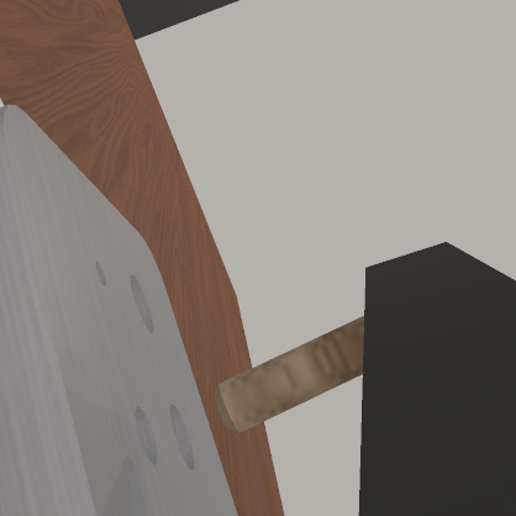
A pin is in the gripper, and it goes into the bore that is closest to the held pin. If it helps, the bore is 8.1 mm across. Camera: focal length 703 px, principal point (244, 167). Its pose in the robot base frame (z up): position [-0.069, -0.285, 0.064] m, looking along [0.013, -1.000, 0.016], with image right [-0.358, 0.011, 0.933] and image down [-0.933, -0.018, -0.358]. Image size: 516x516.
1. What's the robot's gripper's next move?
Tilt the pin's back end 4 degrees down in the image, pivoting on its tip. Move the pin 1 mm up in the image and 1 mm farther from the camera. Then guide it straight in.
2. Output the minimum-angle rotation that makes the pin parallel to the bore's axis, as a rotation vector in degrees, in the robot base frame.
[-2, -3, 0]
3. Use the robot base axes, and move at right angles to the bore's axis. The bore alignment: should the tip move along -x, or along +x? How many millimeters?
0 mm
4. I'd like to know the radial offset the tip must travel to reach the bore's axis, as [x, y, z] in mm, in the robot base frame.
[0.3, -1.5, 0.0]
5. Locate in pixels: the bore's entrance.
(146, 435)
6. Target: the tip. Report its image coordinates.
(220, 412)
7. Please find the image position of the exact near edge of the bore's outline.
(139, 437)
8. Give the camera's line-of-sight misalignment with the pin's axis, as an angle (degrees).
84 degrees
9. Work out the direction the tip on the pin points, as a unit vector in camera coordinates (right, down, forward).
[-0.91, 0.41, -0.06]
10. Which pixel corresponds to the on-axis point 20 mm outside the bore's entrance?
(280, 383)
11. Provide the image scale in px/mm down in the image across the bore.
7.5
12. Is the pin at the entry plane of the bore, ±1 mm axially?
no
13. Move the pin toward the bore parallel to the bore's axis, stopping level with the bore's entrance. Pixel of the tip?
(145, 441)
